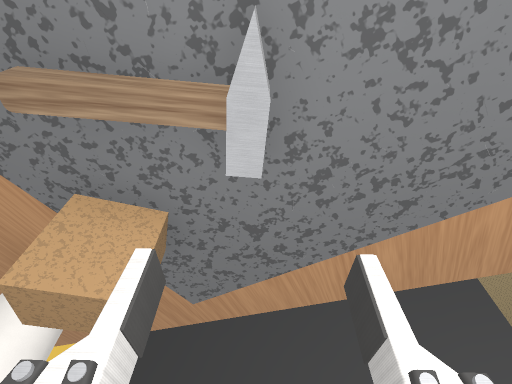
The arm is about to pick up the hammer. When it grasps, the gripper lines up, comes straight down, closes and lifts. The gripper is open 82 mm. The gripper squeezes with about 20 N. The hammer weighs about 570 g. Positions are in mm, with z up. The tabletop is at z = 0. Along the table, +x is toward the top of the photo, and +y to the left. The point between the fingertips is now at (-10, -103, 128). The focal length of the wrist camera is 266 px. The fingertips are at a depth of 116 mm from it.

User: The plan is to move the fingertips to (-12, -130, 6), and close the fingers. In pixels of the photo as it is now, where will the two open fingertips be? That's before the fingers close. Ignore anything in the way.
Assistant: (240, 138) and (343, 140)

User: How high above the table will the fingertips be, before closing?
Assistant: 6 mm

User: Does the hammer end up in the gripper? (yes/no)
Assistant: no

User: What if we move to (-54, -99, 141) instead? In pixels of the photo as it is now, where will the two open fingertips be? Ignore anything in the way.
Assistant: (164, 340) and (327, 345)

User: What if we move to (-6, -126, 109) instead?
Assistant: (218, 229) and (390, 233)

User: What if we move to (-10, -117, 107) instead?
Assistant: (202, 231) and (367, 235)

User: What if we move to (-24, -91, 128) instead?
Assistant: (141, 283) and (315, 288)

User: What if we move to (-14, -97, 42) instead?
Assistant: (189, 165) and (307, 168)

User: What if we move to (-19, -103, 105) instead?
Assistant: (177, 239) and (334, 244)

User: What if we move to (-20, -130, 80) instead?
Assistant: (233, 209) and (371, 212)
